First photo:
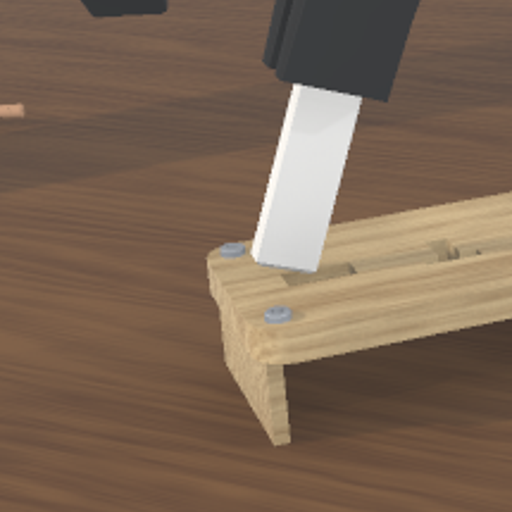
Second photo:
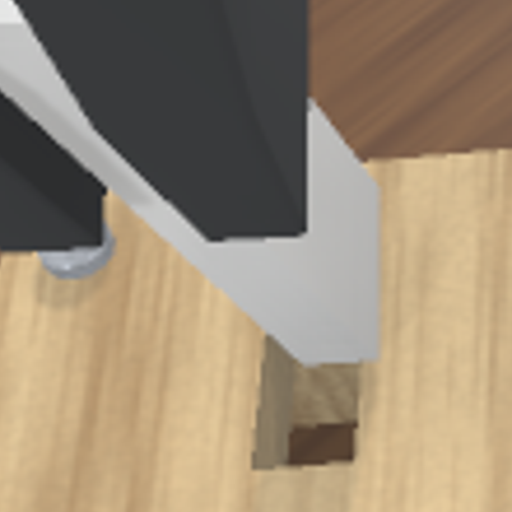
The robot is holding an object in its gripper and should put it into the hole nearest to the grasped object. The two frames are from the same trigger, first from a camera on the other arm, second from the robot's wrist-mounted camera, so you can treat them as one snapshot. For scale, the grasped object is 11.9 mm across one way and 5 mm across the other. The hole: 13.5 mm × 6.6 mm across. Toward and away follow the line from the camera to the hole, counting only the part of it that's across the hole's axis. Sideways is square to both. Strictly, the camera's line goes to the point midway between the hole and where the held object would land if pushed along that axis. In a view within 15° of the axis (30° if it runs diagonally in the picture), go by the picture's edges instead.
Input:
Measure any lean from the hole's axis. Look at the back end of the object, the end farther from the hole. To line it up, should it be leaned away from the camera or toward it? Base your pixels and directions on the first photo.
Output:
Toward it
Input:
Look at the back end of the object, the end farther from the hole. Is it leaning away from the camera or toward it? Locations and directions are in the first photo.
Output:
Away
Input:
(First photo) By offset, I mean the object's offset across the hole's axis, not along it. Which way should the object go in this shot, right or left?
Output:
It should go right.
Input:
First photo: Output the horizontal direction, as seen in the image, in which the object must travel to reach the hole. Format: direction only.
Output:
right
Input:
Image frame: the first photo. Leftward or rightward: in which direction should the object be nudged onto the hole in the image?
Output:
Rightward
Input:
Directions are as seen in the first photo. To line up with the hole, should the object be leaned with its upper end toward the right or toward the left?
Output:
Its upper end should be leaned toward the left.
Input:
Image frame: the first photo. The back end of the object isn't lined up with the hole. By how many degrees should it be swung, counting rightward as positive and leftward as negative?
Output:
-19°
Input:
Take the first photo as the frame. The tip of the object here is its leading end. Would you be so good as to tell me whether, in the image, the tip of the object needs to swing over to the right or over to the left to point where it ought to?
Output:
It needs to swing 19° over to the right.
